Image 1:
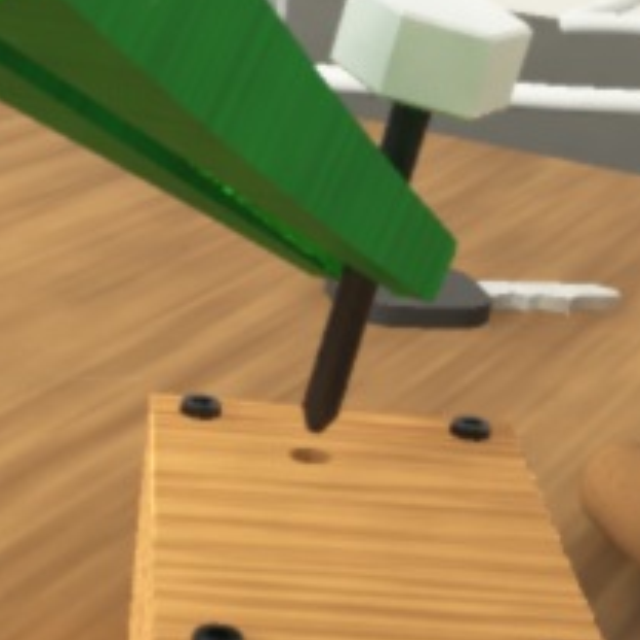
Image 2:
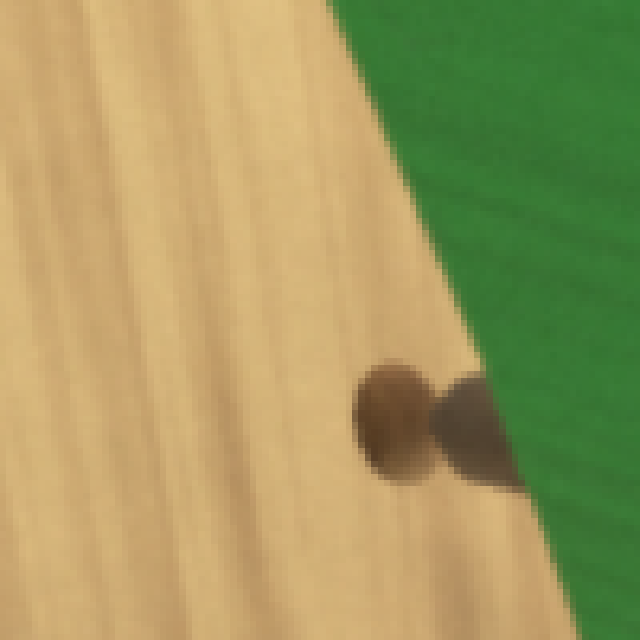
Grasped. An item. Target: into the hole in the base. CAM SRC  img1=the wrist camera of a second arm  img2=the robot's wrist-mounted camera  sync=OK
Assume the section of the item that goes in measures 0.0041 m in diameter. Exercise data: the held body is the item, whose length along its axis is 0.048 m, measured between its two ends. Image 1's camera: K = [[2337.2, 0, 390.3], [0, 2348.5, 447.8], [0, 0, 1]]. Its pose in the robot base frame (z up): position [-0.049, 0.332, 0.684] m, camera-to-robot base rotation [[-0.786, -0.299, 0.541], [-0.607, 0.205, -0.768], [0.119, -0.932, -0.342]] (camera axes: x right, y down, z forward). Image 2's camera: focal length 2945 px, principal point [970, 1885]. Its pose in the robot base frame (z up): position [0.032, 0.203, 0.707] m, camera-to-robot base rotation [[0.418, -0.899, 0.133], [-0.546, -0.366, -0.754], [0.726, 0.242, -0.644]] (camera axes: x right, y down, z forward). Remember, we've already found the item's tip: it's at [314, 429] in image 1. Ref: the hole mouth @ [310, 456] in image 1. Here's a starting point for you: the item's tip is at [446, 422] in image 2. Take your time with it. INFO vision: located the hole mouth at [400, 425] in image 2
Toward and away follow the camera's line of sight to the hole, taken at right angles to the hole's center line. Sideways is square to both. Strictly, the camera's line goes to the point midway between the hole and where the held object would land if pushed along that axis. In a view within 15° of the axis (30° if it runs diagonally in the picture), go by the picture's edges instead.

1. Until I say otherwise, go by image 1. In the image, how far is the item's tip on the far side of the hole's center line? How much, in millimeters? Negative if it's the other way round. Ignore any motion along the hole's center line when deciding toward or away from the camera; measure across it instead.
0.1
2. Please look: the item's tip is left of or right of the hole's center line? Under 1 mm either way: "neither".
neither
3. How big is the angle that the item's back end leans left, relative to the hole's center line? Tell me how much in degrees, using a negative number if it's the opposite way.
-10
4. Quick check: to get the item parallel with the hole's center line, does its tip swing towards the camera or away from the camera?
Towards
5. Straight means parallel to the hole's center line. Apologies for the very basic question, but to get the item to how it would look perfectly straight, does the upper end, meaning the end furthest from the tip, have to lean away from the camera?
Yes
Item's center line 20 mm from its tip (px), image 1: [366, 258]
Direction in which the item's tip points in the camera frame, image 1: [-0.28, 0.87, 0.40]
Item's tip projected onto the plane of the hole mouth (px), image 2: [402, 428]
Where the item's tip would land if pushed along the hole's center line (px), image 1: [311, 455]
